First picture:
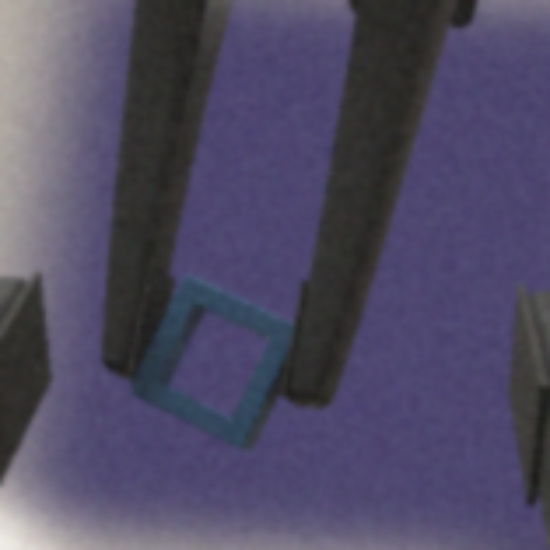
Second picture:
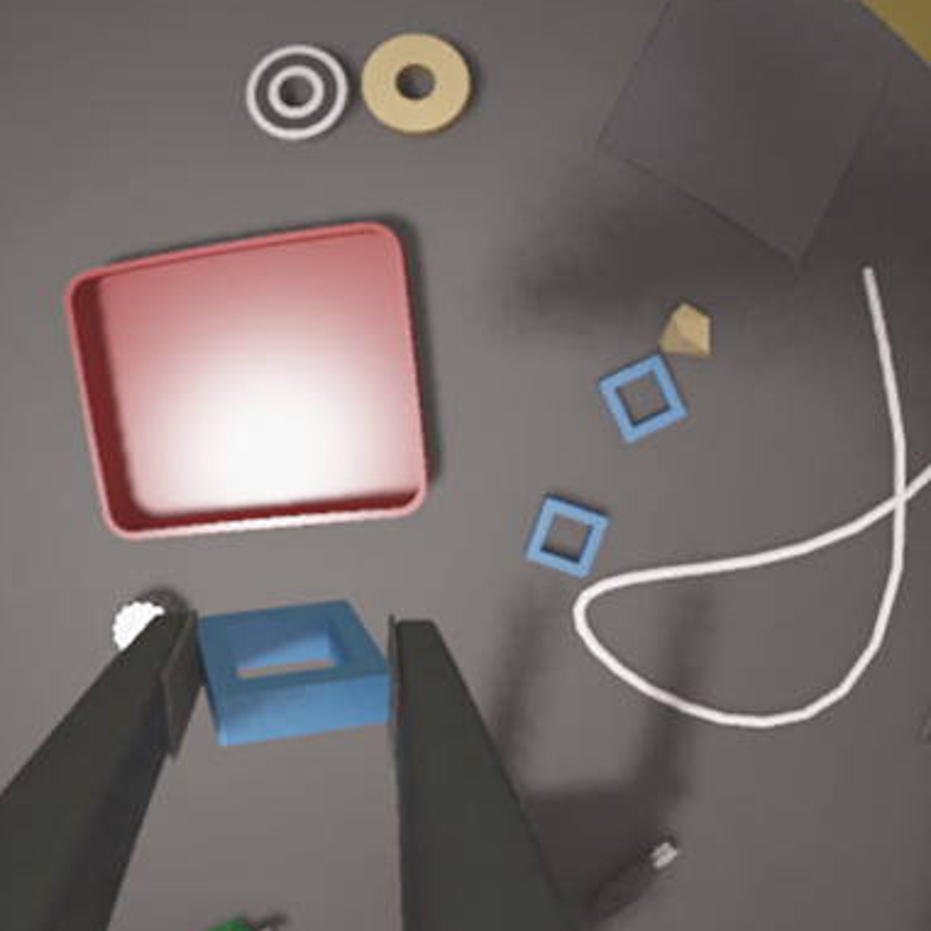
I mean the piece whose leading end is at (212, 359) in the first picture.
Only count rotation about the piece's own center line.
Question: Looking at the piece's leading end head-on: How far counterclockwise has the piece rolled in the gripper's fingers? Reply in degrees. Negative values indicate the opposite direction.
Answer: -17

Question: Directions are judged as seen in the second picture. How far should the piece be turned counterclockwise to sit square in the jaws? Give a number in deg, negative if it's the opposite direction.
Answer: -17

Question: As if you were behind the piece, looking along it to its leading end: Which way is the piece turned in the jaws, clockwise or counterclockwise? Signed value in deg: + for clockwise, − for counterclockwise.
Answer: -17

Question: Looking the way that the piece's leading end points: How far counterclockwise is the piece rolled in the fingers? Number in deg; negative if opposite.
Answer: 17
